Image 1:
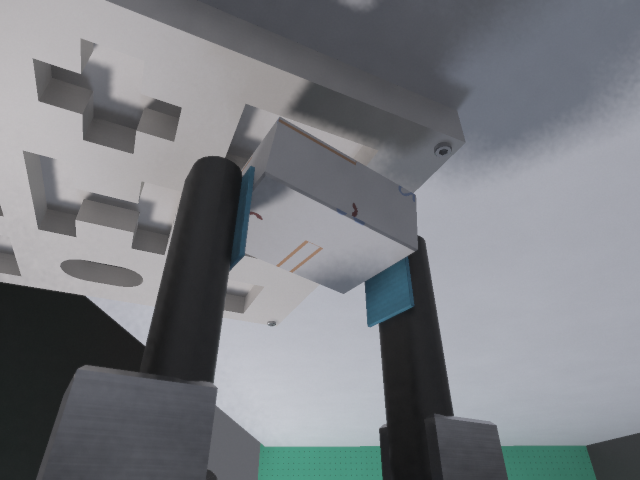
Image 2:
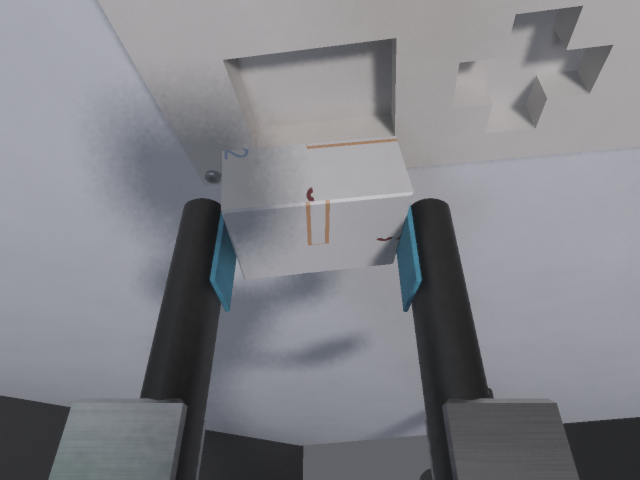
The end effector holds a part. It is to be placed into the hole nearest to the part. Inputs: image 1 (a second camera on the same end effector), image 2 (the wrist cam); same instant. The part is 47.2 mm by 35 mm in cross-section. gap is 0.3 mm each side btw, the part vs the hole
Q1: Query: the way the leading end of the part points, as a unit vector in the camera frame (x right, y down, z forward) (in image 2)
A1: [-0.12, -0.82, 0.56]
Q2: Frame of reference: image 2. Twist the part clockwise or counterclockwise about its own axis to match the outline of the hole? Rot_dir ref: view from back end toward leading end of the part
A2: Counterclockwise
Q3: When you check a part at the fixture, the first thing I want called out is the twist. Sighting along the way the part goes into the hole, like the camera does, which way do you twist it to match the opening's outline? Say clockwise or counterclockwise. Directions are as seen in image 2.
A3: counterclockwise
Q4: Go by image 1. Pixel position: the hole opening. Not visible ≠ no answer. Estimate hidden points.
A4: [296, 162]
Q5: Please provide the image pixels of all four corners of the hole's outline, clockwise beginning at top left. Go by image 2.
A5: [222, 59], [396, 37], [394, 137], [256, 151]
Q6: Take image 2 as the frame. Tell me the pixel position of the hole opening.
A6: [316, 102]
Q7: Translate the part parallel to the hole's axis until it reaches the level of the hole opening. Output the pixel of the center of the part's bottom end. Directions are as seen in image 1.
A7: [320, 141]
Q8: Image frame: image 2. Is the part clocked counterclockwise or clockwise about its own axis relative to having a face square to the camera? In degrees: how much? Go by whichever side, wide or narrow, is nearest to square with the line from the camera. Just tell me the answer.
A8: Clockwise, 4°
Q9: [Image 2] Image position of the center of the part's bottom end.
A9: [311, 184]
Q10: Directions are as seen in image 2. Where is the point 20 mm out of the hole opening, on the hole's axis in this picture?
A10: [316, 149]
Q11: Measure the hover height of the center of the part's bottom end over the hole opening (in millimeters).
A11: 21.4 mm
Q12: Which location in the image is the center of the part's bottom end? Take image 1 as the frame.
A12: [320, 190]
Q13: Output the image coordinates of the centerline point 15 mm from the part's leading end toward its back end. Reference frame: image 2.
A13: [317, 224]
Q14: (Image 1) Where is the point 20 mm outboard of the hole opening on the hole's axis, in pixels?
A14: [294, 206]
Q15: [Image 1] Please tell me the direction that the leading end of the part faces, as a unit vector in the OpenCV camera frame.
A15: [0.11, -0.80, 0.59]
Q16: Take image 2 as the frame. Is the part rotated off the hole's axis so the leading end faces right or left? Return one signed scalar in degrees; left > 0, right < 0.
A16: 7
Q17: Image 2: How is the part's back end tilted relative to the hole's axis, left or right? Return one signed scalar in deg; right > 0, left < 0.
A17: 7
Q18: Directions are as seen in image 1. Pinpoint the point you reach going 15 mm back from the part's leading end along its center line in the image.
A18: [314, 228]
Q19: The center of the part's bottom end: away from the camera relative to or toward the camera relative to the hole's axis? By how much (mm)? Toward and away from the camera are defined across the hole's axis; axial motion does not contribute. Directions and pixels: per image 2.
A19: Away, 13.6 mm
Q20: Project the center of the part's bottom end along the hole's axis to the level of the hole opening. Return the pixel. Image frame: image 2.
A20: [312, 135]
